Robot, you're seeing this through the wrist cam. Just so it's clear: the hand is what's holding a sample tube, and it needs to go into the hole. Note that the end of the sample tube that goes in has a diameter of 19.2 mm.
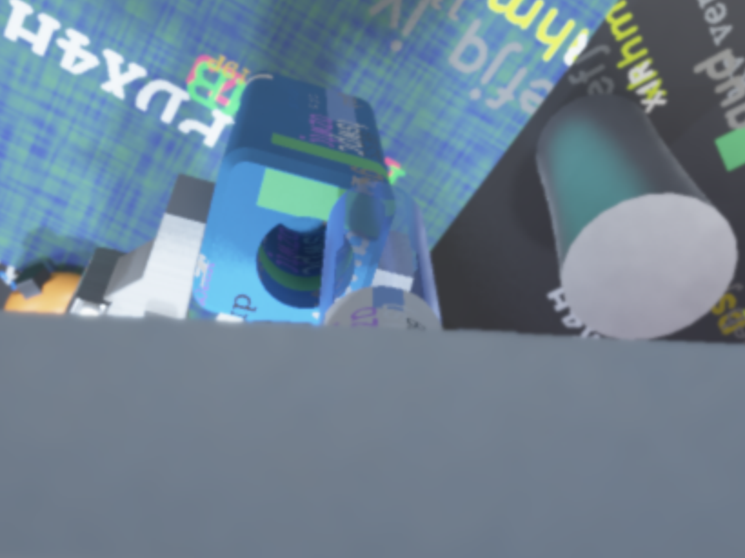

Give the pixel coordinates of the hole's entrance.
[305, 264]
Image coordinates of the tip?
[375, 227]
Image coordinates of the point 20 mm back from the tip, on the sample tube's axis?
[376, 265]
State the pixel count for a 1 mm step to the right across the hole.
4.9
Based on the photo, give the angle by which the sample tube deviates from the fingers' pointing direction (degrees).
13
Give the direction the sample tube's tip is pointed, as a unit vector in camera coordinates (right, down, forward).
[0.03, -0.48, 0.88]
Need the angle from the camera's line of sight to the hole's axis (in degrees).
22
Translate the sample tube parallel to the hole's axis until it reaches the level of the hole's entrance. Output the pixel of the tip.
[374, 223]
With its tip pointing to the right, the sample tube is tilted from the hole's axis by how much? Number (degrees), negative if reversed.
3
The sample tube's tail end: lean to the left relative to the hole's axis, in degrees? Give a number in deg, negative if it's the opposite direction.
3
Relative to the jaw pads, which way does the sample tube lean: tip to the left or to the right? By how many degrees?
0 deg
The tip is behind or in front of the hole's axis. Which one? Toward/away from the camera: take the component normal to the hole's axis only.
In front
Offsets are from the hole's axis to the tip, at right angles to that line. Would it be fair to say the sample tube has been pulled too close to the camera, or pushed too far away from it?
pulled
